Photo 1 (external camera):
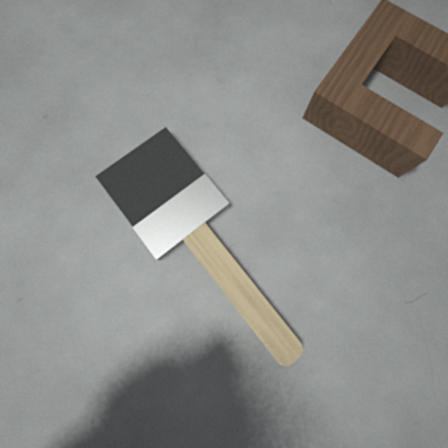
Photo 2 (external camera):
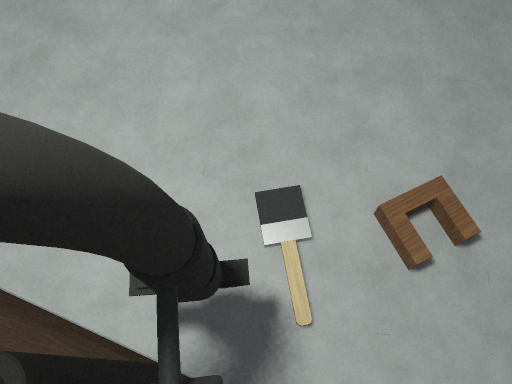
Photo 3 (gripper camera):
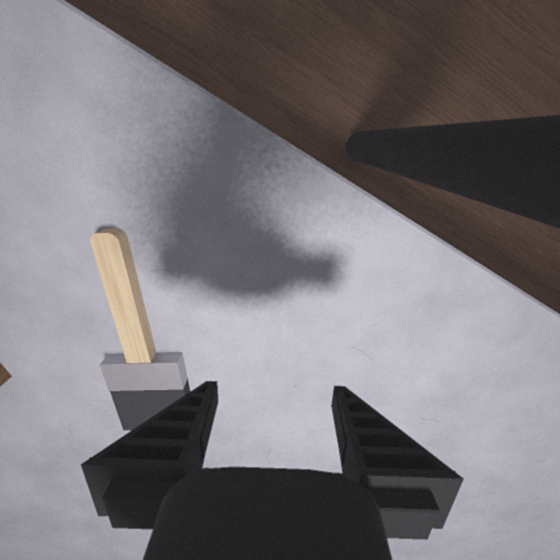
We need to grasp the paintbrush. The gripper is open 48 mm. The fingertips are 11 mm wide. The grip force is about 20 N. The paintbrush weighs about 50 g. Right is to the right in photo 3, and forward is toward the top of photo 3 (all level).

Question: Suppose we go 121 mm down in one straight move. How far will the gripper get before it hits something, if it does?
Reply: About 100 mm
